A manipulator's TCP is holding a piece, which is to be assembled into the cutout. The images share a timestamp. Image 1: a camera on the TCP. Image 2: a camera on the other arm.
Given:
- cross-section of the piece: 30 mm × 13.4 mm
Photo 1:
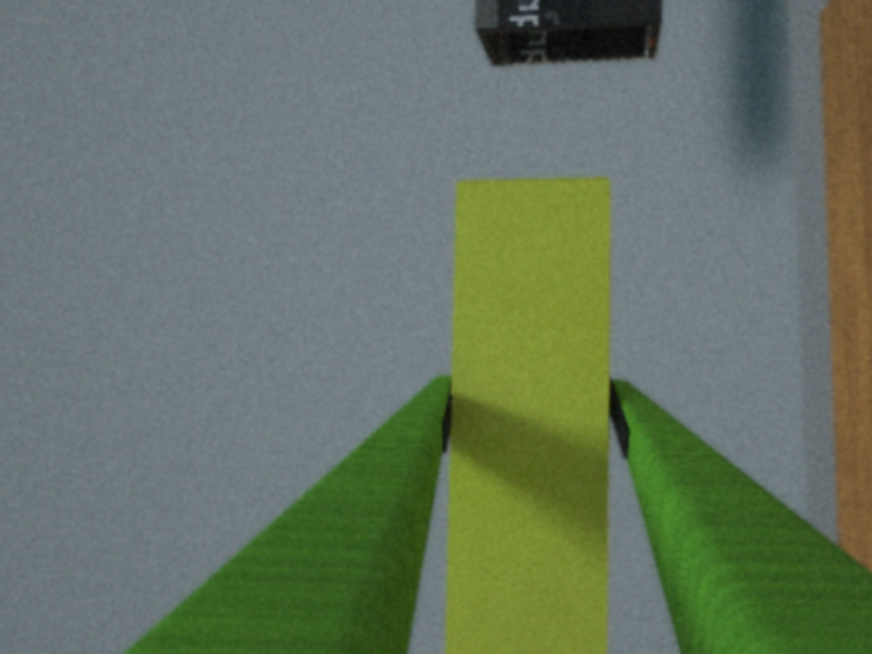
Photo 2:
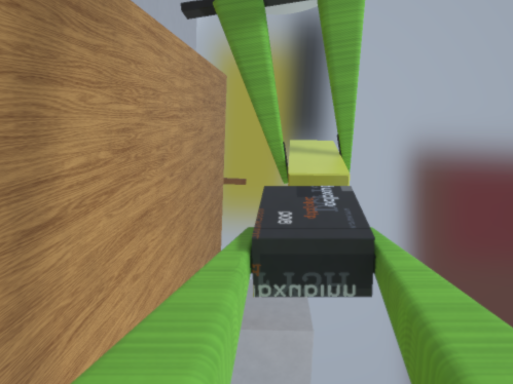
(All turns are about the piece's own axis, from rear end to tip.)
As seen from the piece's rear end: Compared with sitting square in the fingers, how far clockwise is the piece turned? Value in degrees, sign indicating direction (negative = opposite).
-9
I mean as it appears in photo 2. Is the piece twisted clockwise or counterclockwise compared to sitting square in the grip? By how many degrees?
9° clockwise
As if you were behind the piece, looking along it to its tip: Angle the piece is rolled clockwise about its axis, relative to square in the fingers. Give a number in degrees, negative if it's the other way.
-9
